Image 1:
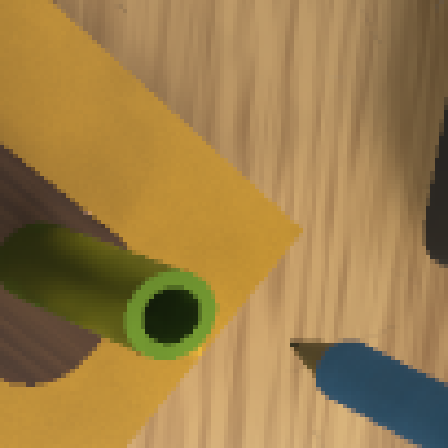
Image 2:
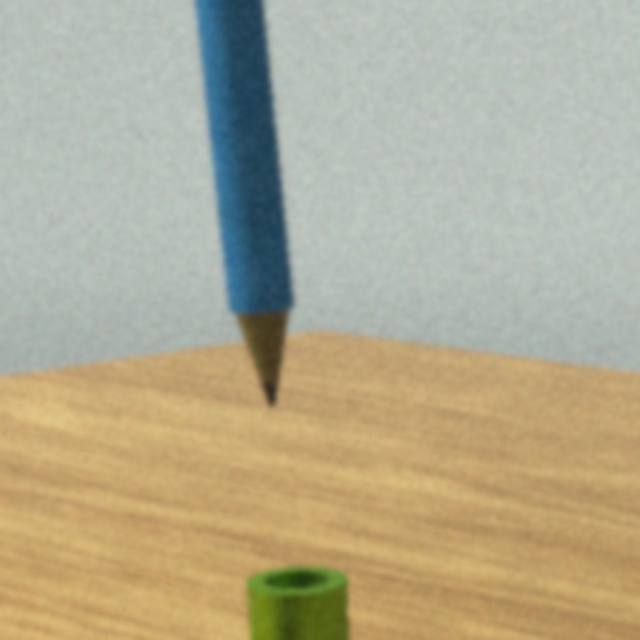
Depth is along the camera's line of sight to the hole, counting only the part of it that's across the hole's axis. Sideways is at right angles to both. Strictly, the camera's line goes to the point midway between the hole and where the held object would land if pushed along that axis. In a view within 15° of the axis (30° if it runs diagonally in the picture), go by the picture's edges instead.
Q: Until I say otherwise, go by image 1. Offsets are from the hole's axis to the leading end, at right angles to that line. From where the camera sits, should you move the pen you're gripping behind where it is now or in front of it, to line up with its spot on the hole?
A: In front
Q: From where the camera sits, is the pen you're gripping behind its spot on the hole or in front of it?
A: Behind
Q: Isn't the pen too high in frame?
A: Yes
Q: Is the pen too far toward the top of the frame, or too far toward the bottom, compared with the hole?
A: Too far toward the top
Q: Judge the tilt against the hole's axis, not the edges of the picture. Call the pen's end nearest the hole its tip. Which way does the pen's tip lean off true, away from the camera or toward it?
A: Toward
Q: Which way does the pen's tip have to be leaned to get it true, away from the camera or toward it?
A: Away
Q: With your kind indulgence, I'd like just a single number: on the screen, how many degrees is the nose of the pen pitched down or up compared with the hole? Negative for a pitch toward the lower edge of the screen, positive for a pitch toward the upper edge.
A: +4°
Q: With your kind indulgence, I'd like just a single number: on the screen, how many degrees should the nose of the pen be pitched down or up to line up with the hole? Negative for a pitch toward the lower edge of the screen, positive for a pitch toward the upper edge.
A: -4°
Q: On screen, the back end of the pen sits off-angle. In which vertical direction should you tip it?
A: Up
